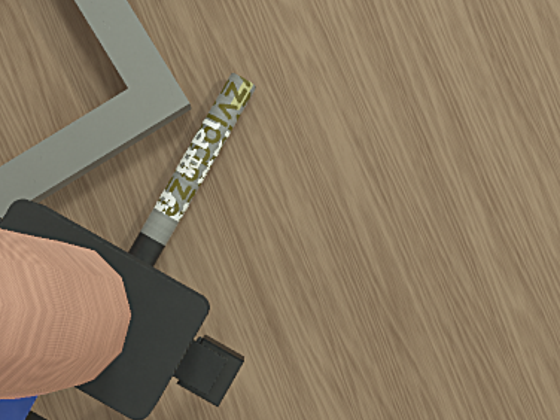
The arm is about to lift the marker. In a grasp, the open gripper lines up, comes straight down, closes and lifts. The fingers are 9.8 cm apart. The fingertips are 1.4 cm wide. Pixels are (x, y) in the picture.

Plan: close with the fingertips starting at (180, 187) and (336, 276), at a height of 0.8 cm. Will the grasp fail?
Yes.
